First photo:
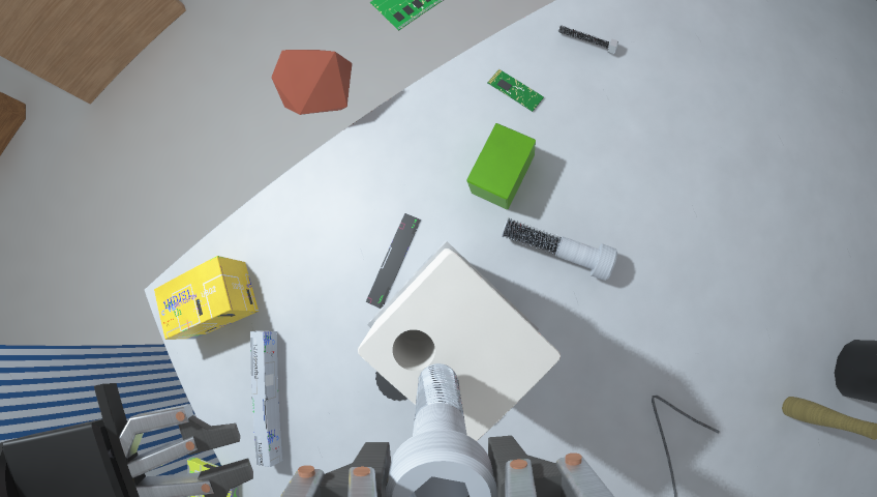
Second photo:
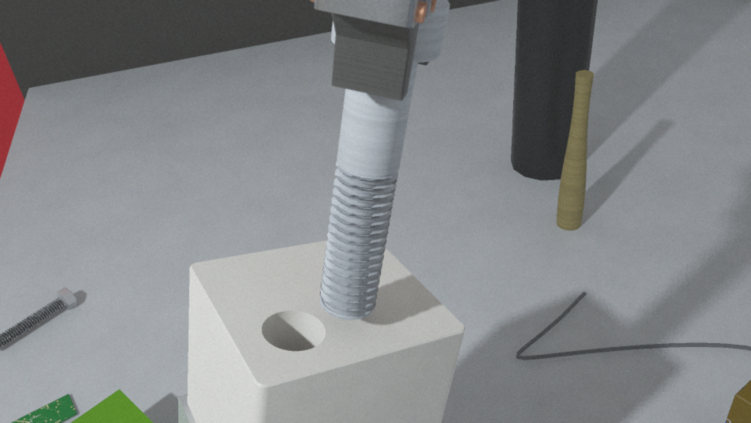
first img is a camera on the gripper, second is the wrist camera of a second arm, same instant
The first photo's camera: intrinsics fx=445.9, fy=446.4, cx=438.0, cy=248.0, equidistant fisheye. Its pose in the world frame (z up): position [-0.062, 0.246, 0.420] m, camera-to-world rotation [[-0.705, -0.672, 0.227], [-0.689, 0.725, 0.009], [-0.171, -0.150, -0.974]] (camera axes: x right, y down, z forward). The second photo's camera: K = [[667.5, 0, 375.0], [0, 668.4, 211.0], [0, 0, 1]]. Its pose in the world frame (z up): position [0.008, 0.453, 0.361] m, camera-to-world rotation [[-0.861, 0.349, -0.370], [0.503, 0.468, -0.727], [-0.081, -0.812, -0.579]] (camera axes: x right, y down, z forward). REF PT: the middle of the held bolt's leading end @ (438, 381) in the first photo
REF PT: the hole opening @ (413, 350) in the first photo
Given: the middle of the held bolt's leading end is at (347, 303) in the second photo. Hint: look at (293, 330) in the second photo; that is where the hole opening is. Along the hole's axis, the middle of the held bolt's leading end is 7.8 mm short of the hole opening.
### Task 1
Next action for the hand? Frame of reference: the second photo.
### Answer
Move the held bolt 17 mm to the left and 8 mm nearer to the camera. Then push it straight in.
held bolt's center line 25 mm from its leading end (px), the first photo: (438, 399)
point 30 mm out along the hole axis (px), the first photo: (411, 367)
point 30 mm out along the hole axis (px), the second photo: (302, 254)
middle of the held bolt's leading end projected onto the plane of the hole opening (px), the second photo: (344, 321)
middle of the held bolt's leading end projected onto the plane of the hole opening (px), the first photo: (438, 376)

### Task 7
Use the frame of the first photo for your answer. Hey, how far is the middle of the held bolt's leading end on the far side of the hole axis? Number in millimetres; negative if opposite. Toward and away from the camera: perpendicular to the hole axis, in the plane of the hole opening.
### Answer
13

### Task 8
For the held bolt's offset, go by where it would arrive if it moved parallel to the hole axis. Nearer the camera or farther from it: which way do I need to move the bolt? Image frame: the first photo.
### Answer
Nearer the camera.

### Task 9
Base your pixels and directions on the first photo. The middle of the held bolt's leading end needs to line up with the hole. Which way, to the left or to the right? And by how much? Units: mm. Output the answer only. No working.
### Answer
13 mm left

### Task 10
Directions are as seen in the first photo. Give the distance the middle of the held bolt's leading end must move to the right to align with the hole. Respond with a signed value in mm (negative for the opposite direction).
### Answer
-13
